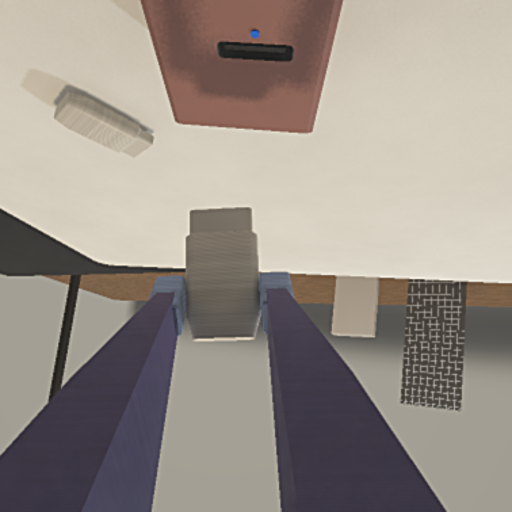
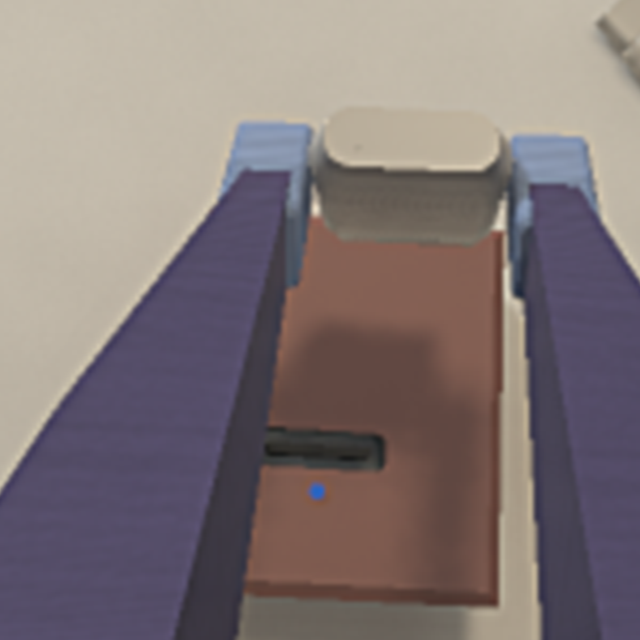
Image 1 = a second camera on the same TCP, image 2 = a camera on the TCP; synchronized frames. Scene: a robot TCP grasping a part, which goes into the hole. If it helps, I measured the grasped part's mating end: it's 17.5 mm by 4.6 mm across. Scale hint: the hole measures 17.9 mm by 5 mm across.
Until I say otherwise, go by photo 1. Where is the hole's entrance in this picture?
(255, 51)
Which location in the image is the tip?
(220, 211)
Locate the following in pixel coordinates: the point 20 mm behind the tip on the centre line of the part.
(222, 280)
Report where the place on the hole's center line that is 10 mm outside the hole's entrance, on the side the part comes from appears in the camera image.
(250, 90)
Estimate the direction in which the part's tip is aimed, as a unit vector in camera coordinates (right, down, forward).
[-0.02, -0.99, 0.16]
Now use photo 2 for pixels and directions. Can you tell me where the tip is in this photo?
(407, 225)
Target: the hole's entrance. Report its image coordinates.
(319, 449)
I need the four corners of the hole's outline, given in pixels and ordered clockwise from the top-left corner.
(253, 425), (387, 434), (385, 473), (250, 464)
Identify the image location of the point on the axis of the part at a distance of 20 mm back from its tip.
(409, 182)
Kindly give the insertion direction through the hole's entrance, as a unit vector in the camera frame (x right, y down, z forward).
[-0.14, 0.35, 0.93]
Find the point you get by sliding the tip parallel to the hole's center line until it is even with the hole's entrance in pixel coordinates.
(374, 272)
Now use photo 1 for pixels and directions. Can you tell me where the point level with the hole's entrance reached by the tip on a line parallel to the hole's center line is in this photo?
(233, 115)
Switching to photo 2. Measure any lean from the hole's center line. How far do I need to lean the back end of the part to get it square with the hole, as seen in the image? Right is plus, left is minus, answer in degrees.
9°
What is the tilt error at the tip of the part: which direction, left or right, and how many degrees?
Right, 9°
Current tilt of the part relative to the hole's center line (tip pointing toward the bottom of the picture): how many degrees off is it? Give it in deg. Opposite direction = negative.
0
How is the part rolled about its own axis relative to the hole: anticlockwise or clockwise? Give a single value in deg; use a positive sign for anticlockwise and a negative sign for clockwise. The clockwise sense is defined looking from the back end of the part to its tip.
0
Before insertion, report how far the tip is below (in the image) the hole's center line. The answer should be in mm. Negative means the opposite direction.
-23.8
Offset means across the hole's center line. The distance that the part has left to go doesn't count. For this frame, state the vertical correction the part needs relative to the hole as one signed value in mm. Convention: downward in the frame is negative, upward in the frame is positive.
-23.8 mm
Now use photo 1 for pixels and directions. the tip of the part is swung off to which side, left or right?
left
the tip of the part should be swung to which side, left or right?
right
